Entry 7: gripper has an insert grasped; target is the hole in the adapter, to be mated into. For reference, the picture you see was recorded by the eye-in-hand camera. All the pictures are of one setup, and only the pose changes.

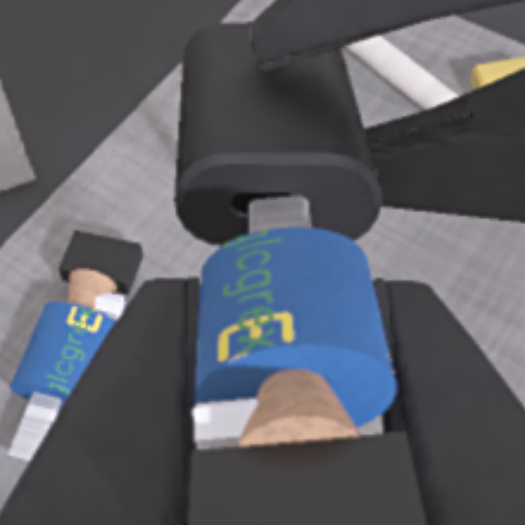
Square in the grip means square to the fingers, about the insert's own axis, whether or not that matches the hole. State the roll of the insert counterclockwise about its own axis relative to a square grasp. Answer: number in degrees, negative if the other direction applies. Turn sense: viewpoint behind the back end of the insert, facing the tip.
8

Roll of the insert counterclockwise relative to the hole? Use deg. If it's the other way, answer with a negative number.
8

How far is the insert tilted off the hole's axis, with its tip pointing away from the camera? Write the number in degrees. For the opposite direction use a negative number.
2
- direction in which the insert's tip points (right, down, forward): [0.03, -0.38, 0.92]
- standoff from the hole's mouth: 0 mm

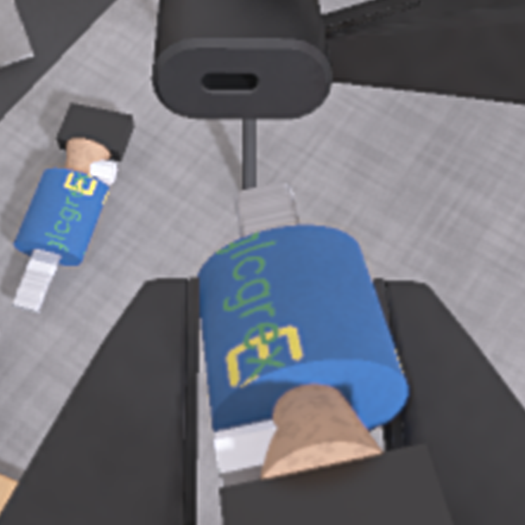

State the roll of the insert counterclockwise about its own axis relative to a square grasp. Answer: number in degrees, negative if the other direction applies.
13

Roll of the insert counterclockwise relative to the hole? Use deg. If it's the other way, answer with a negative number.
13

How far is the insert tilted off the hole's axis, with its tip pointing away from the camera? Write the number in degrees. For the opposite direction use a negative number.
3
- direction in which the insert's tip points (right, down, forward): [-0.06, -0.46, 0.89]
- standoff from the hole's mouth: 26 mm

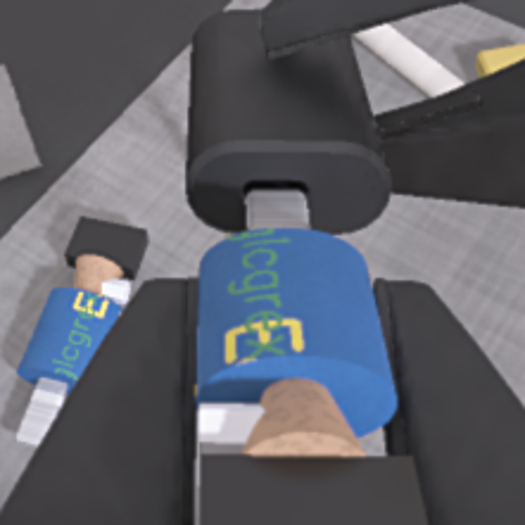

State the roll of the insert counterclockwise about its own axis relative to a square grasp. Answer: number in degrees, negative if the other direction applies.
0

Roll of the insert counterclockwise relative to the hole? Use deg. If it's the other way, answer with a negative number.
0

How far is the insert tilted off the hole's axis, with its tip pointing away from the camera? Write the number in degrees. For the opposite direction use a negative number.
0
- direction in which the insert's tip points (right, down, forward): [0.01, -0.43, 0.90]
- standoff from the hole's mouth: 1 mm

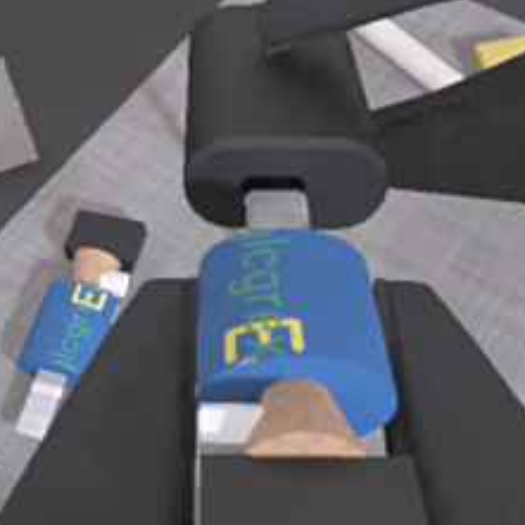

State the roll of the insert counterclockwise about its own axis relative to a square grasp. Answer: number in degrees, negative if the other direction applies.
0

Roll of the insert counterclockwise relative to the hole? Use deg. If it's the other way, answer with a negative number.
0

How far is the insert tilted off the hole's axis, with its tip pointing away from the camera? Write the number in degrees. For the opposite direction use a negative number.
1
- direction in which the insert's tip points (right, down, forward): [0.01, -0.43, 0.90]
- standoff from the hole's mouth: 2 mm

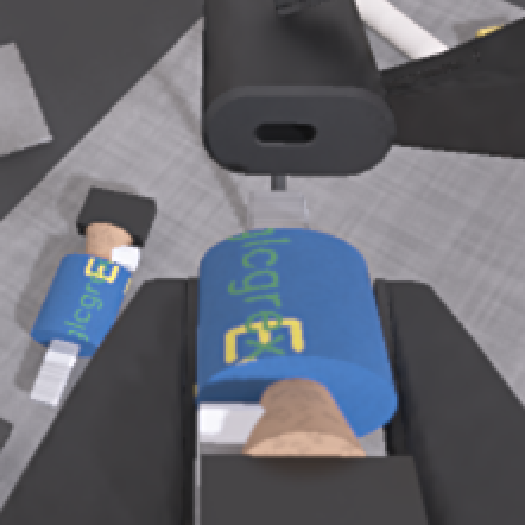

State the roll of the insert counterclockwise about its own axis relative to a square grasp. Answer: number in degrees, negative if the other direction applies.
0

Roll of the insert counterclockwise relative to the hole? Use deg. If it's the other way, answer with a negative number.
0

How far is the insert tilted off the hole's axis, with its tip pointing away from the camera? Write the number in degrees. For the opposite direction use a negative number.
0
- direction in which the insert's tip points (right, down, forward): [0.01, -0.43, 0.90]
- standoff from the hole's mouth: 12 mm

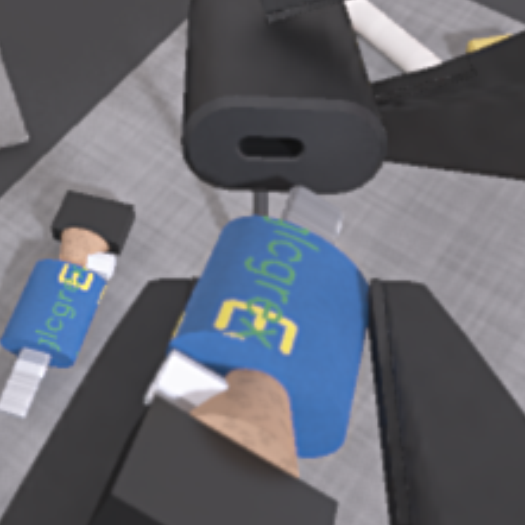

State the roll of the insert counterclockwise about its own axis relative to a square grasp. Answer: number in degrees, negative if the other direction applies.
-27

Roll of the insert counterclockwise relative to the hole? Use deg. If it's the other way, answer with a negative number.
-25

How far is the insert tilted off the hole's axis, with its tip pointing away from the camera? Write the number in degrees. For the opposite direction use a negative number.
3
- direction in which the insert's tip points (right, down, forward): [0.25, -0.39, 0.88]
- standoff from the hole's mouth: 5 mm

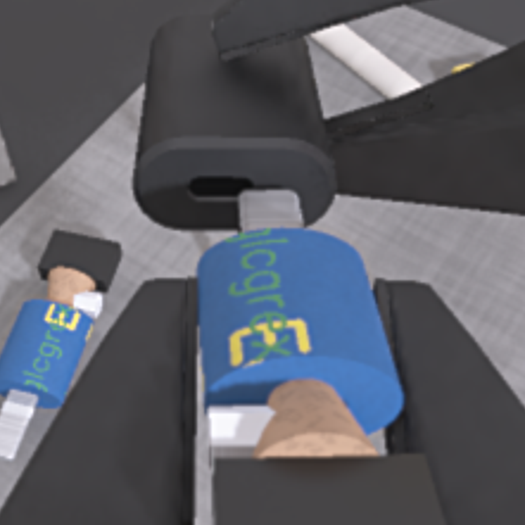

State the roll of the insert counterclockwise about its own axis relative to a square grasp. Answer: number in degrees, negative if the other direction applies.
0

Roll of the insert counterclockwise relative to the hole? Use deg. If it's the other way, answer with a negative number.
0

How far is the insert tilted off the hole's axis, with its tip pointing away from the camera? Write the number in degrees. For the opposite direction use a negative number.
-2
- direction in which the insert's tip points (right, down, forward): [-0.03, -0.43, 0.90]
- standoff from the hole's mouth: 3 mm
